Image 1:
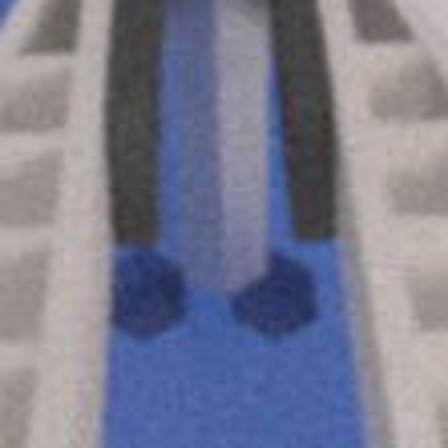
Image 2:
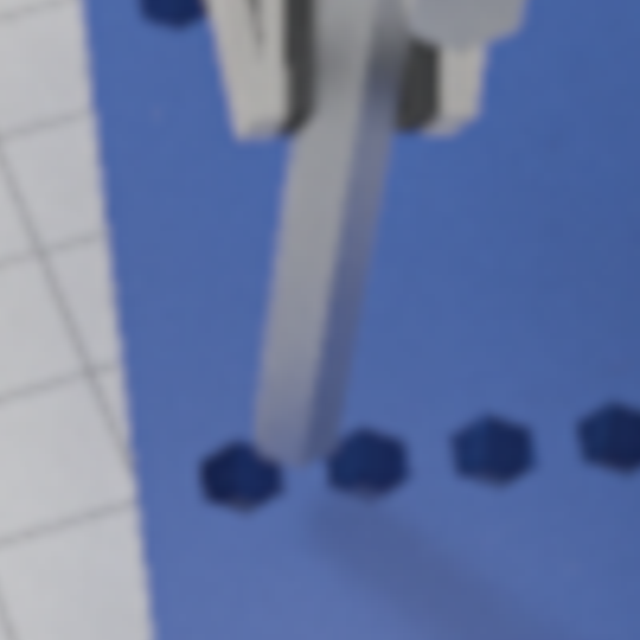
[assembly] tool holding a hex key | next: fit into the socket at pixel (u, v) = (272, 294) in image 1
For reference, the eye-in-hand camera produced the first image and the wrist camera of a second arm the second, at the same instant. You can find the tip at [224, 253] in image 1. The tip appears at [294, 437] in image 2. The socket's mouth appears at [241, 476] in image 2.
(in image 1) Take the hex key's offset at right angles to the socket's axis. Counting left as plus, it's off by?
5 mm
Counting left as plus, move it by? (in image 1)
-5 mm
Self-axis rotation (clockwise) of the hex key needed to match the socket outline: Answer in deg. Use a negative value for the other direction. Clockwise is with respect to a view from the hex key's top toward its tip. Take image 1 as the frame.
-1
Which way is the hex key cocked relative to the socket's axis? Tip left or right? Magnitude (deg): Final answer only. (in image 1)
5° right
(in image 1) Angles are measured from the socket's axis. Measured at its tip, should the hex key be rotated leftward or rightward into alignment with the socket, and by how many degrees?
Leftward, 5°
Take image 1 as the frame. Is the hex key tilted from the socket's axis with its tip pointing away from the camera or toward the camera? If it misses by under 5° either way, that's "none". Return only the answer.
none
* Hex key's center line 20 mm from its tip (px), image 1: [220, 149]
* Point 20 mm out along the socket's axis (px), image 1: [299, 196]
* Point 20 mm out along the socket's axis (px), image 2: [237, 338]
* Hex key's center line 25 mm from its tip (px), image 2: [324, 251]
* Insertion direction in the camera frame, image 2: [0.08, 0.56, 0.82]
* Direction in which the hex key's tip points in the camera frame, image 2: [-0.02, 0.57, 0.82]
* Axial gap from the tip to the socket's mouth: 6 mm
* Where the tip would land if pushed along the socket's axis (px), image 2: [295, 480]
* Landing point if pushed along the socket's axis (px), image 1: [218, 282]
